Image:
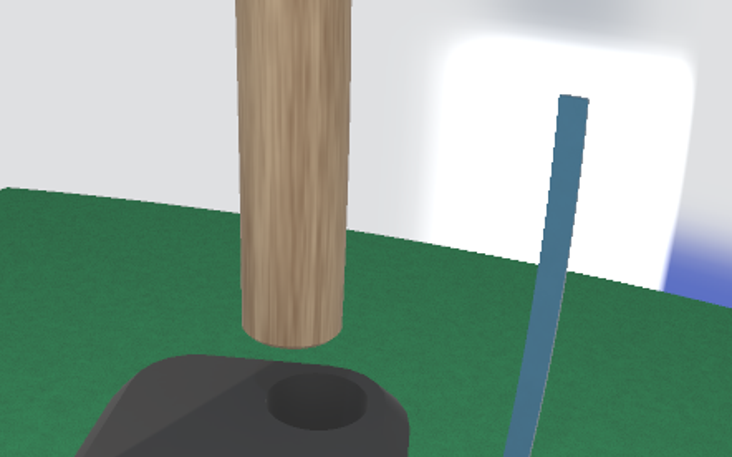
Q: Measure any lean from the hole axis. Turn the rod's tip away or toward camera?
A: away
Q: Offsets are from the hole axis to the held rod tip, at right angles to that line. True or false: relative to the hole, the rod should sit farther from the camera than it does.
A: False
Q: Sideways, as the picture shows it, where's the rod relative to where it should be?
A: Too far left
